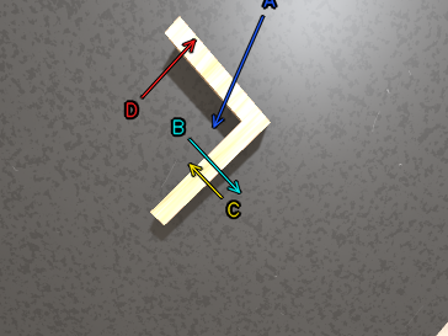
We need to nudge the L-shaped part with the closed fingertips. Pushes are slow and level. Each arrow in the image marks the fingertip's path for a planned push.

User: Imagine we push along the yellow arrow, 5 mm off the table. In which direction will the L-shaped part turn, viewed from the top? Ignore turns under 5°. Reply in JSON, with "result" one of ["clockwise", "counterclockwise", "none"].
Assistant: {"result": "clockwise"}
